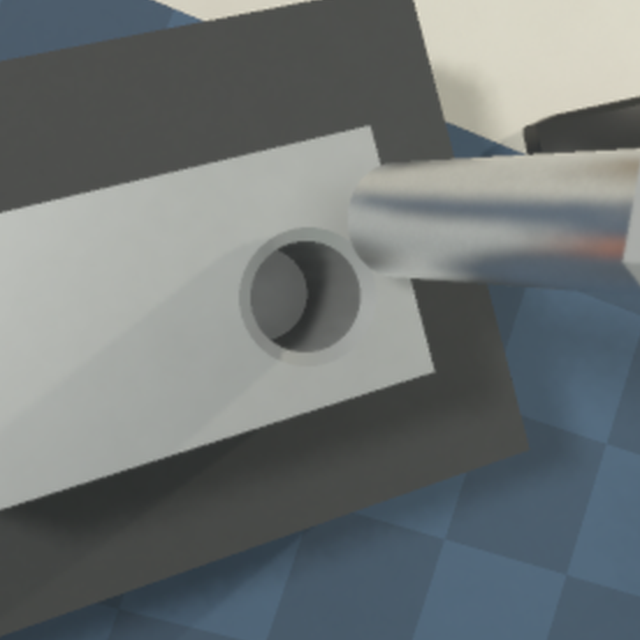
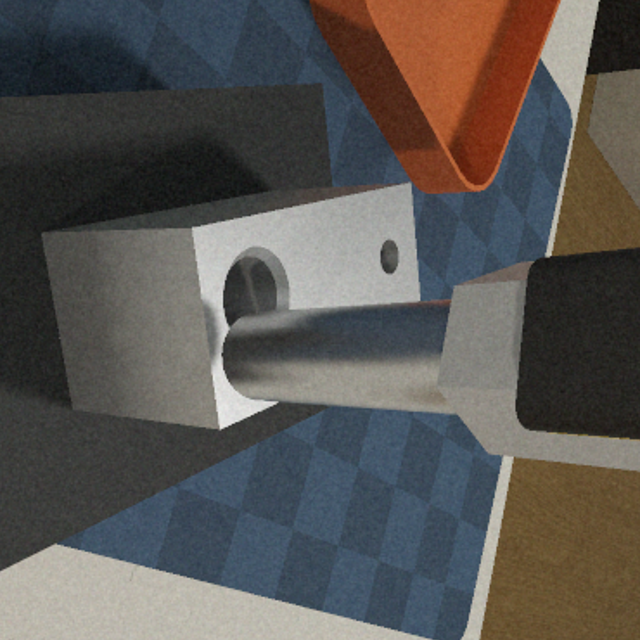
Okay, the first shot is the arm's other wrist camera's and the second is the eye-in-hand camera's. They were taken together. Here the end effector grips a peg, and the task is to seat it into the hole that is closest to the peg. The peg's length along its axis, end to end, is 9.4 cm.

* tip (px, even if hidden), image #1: (388, 219)
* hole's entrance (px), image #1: (309, 296)
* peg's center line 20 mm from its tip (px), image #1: (472, 220)
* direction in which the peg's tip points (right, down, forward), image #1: [-0.61, -0.02, 0.79]
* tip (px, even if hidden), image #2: (254, 356)
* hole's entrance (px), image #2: (258, 298)
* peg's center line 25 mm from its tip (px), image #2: (337, 356)
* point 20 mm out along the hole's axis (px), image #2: (340, 300)
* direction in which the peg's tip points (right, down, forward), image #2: [-0.61, -0.02, 0.79]
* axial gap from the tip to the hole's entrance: 8.1 mm
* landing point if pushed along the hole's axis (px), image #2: (221, 353)
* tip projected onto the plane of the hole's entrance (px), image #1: (374, 222)
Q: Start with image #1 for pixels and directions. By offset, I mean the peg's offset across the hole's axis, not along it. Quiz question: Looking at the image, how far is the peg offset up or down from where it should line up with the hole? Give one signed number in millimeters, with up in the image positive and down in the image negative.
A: +11.1 mm
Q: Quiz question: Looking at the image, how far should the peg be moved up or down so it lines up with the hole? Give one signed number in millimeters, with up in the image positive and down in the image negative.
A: -11.1 mm
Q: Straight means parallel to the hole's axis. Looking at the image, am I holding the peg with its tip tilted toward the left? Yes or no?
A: Yes
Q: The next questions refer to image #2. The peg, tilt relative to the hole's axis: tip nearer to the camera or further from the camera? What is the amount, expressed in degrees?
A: 17° further
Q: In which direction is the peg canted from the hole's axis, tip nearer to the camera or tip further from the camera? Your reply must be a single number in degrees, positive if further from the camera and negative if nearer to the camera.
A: 17
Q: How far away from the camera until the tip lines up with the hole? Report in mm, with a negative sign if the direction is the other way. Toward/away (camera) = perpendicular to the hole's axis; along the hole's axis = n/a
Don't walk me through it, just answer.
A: 9.9
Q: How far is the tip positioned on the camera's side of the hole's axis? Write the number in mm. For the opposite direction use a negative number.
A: 9.9
